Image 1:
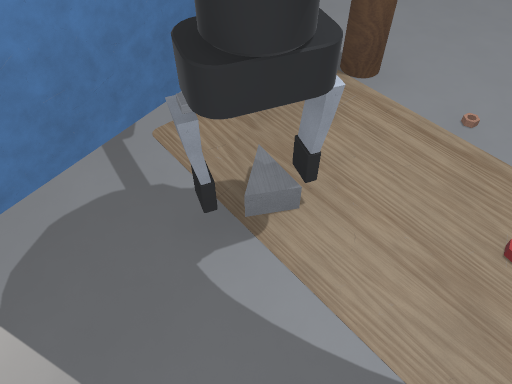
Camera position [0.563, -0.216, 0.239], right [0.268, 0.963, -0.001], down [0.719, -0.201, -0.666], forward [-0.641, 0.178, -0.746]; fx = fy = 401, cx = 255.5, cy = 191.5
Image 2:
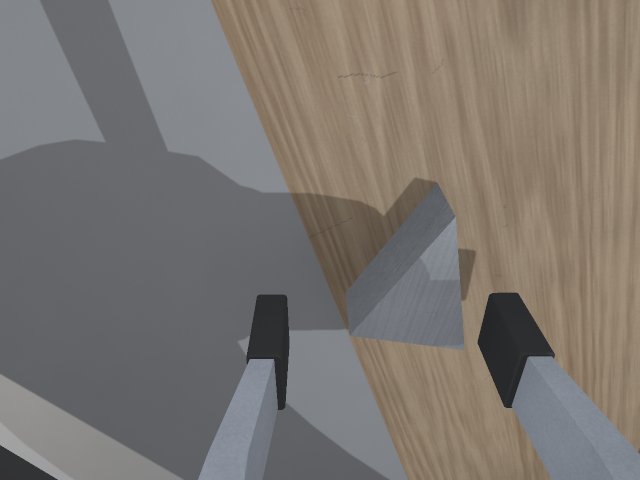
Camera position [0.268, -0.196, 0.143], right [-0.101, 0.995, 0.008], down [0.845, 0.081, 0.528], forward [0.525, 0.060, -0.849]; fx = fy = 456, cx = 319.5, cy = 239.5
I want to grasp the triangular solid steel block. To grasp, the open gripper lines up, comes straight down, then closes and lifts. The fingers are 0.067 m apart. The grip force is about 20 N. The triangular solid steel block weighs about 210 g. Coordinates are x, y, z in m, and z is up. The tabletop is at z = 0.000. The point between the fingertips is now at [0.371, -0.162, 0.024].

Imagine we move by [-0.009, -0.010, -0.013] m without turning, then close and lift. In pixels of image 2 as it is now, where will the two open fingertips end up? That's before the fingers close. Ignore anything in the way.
[263, 275] and [450, 274]

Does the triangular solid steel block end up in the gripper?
No.
